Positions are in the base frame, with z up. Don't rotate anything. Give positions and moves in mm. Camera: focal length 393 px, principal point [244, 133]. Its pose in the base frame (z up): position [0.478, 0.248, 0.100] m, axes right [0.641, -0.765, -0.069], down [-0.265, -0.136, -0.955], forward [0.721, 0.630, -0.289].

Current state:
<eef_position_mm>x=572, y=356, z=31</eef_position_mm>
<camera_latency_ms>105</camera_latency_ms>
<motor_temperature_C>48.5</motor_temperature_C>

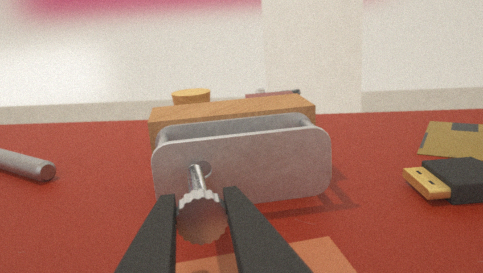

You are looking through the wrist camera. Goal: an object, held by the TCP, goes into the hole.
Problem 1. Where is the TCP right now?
x=572, y=356, z=31
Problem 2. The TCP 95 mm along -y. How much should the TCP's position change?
x=0, y=-95, z=0
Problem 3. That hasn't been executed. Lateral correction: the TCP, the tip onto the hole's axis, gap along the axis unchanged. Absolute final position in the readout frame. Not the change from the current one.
x=575, y=354, z=31
